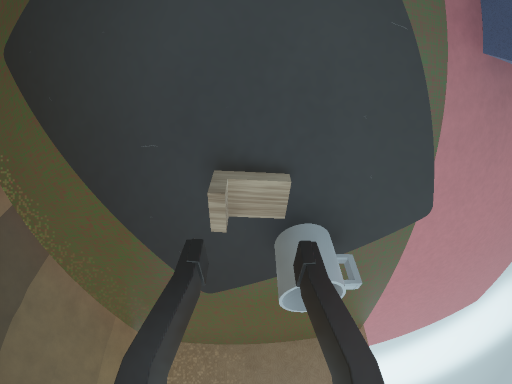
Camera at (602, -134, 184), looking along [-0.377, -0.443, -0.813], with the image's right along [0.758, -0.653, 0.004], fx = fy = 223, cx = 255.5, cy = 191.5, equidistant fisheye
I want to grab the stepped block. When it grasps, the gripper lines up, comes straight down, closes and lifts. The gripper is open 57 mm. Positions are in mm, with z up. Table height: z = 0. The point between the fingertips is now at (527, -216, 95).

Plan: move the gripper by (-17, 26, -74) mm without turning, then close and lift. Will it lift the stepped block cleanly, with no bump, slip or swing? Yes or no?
Yes

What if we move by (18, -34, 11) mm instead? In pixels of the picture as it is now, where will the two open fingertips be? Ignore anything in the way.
(263, 279) and (346, 275)

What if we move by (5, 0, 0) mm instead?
(211, 249) and (301, 250)

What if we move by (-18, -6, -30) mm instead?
(203, 235) and (275, 237)

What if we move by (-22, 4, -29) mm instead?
(190, 232) and (264, 234)
